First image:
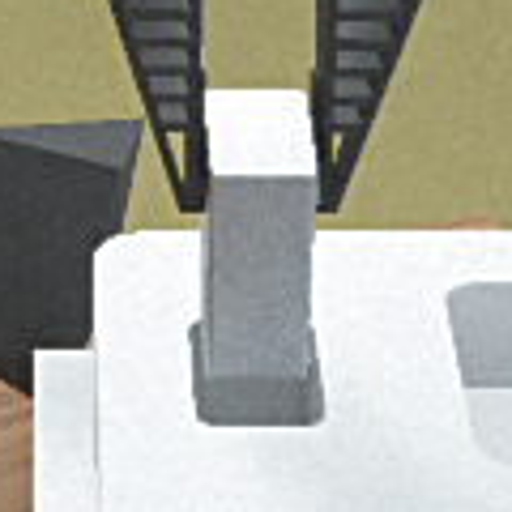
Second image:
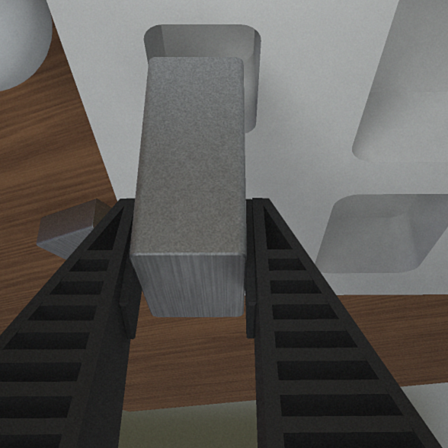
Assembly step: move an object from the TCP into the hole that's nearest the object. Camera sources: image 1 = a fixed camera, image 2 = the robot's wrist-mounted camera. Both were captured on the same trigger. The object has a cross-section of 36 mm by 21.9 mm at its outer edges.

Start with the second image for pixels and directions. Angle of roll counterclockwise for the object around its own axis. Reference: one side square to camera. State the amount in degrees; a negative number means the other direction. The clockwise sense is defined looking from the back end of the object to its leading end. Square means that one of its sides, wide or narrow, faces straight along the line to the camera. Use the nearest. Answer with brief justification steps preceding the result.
Across its leading end, its midline runs from (156, 107) to (242, 107)
Square to the camera, that would run from (156, 105) to (242, 109)
So it's rolled about 4° counterclockwise
Answer: 4
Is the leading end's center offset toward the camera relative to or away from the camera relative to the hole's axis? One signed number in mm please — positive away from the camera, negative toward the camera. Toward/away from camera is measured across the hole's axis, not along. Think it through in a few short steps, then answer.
The second image: leading end at (199, 107), hole at (205, 86)
The first image: leading end at (251, 332), hole at (256, 370)
Let g be the gap along the axis, d the offset away from the second image's camera, and s the offset to the right in the second image
s ≈ -1.3 mm
In the second image it looks 5.3 mm out along the axis: 0.75 g + 0.67 d = 5.3
In the first image it looks 8.2 mm out along the axis: 0.83 g - 0.56 d + 0.01 s = 8.2
Solving: g = 8.7 mm, d = -1.8 mm
Answer: -1.8
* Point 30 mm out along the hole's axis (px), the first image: (261, 253)
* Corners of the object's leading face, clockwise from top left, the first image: (197, 288), (295, 288), (308, 379), (204, 380)
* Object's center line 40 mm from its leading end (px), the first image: (258, 172)
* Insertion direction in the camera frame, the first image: [-0.06, 0.85, 0.52]
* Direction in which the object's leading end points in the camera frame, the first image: [-0.06, 0.85, 0.52]
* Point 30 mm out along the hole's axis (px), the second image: (202, 181)
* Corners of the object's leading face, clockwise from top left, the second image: (147, 55), (243, 55), (241, 148), (164, 148)
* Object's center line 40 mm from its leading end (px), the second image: (194, 249)
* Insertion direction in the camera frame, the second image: [-0.01, -0.87, 0.50]
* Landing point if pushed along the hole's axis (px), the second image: (200, 81)
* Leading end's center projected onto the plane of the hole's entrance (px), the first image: (250, 366)
